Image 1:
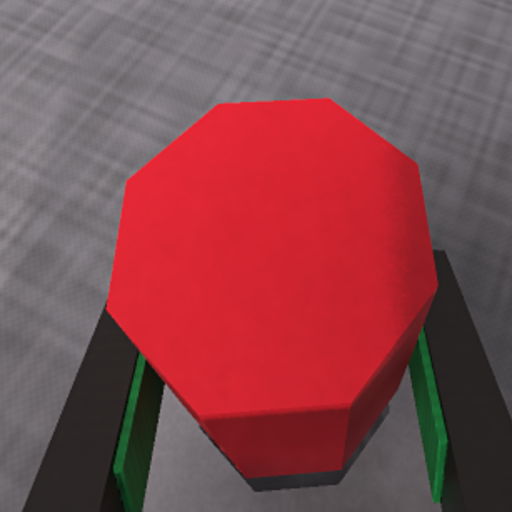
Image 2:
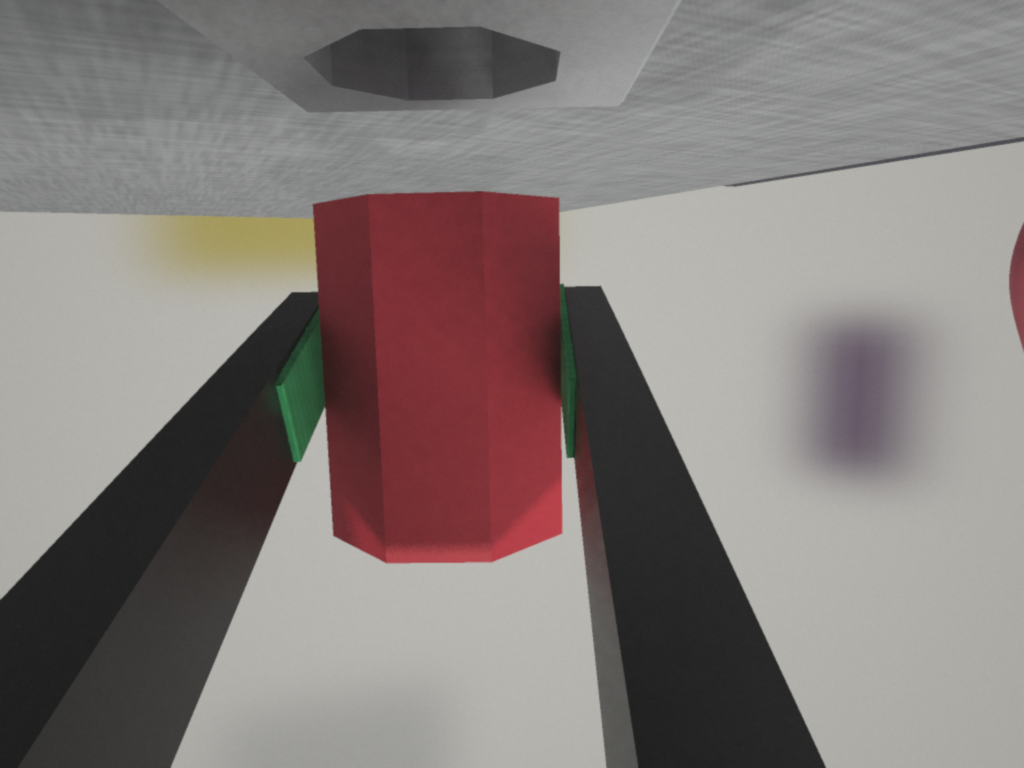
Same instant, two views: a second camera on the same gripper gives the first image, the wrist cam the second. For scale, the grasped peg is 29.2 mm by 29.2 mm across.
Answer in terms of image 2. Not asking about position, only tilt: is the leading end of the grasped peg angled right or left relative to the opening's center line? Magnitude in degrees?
0°
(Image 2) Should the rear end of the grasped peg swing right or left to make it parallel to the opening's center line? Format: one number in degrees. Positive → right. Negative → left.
0
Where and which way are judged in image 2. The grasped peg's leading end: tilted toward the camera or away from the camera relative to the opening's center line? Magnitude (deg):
0°
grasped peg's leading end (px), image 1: [291, 349]
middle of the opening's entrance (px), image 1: [294, 375]
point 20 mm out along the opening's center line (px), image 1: [290, 340]
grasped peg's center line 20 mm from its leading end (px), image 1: [284, 303]
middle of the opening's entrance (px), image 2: [437, 70]
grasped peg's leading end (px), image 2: [441, 205]
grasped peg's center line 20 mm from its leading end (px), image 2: [446, 362]
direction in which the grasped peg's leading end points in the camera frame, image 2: [-0.02, -0.99, -0.15]
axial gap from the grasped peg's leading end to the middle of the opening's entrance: 16.3 mm
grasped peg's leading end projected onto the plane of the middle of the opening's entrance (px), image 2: [437, 69]
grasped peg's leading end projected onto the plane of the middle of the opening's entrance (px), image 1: [294, 376]
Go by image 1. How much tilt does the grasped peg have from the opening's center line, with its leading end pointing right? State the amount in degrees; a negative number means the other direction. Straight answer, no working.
0
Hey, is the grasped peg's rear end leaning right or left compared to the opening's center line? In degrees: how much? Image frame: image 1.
0°
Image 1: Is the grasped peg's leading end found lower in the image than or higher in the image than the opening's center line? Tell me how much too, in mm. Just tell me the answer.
lower, 0.2 mm
